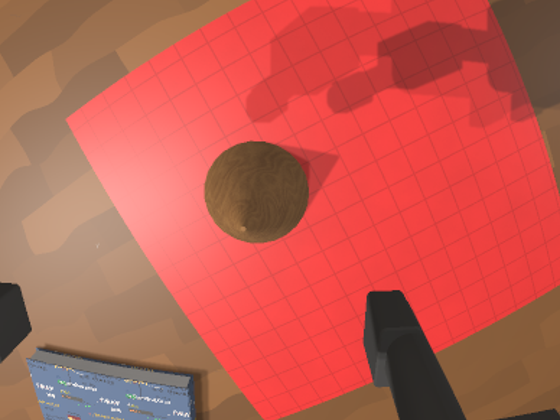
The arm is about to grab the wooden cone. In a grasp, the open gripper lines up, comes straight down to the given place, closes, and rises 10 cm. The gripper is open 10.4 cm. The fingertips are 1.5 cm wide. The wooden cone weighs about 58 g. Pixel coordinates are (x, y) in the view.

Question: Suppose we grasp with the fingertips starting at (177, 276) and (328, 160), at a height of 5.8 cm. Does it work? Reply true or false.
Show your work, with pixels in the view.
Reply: Way in: clear.
The fingers overlap it by 1.5 cm from their tips.
Width at the pads: 1.5 cm
Once gripped, the pads press on it about 25° from head-on.
Weight: about 58 g
Center of mass: (253, 200), 0.1 cm horizontally from the middle of where it's gripped
The pads can hold that.
Answer: true
